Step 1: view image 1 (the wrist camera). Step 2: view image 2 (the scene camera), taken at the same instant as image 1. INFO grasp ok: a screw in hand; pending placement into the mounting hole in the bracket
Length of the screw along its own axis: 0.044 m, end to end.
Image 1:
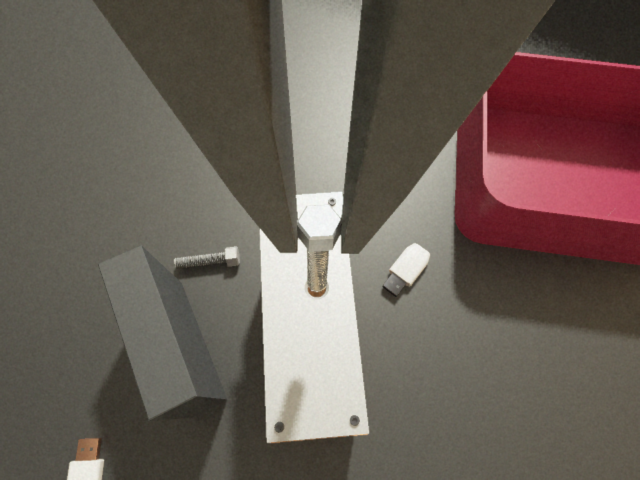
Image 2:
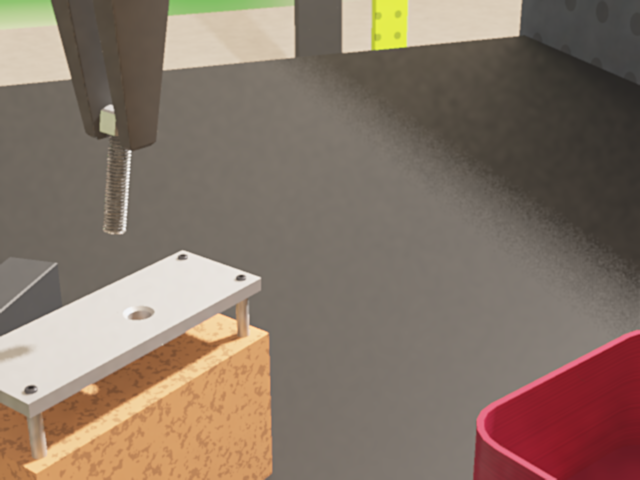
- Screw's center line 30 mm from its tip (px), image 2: [119, 148]
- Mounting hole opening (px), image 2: [139, 313]
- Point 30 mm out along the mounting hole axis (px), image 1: [316, 268]
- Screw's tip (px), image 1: [317, 282]
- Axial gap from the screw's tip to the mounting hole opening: 36.0 mm
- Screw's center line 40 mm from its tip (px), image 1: [319, 227]
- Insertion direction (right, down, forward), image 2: [0.00, 0.91, 0.41]
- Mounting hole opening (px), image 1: [316, 287]

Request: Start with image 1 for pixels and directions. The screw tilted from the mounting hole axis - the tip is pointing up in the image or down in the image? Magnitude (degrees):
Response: Down, 9°
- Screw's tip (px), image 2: [114, 230]
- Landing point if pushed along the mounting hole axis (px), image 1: [317, 304]
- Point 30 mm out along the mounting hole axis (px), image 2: [133, 239]

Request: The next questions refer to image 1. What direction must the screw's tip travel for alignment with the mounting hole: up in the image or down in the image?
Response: Up

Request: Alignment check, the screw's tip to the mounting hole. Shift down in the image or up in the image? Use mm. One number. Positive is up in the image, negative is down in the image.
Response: 8.0
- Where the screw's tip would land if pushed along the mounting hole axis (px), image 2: [122, 320]
